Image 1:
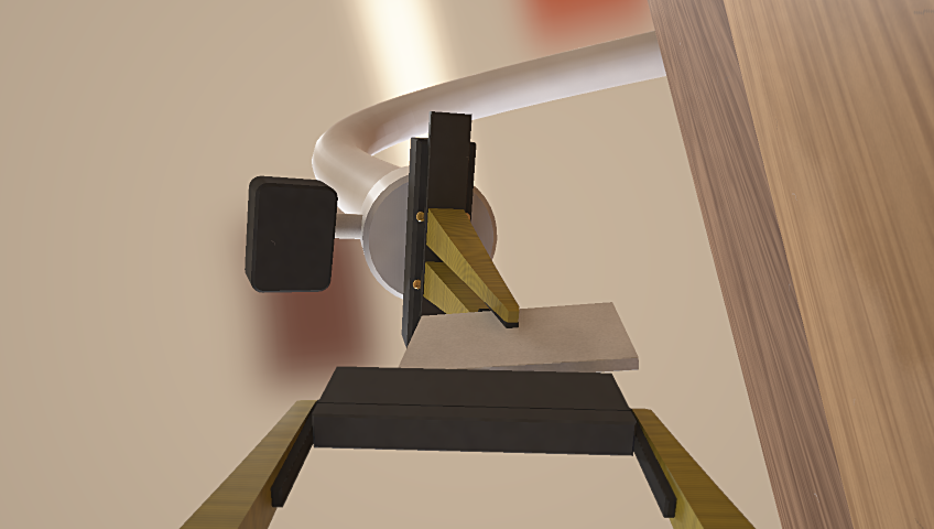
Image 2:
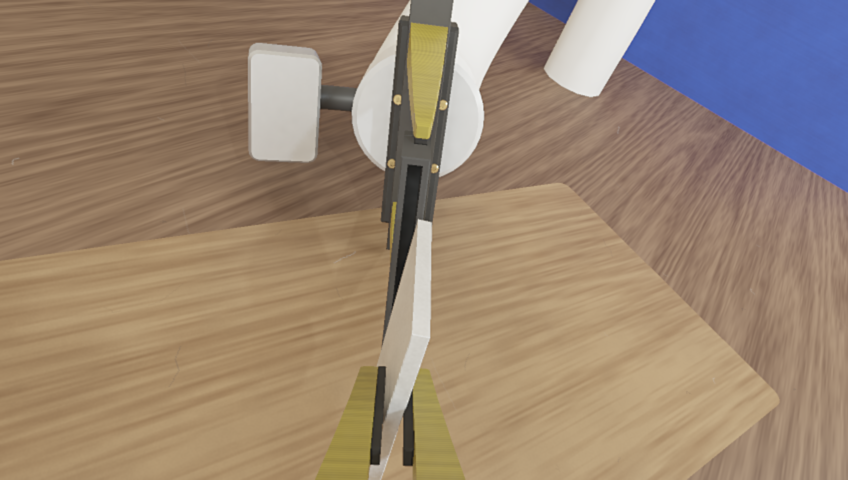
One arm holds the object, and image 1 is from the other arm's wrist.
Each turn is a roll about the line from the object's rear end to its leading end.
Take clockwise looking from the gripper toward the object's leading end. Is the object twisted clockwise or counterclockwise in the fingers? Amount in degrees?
Clockwise, 10°

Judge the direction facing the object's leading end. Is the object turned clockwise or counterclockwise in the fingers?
Counterclockwise

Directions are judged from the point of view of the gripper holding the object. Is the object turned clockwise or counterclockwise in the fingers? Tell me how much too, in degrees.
Clockwise, 10°

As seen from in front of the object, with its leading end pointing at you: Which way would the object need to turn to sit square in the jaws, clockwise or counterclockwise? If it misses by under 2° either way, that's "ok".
Clockwise
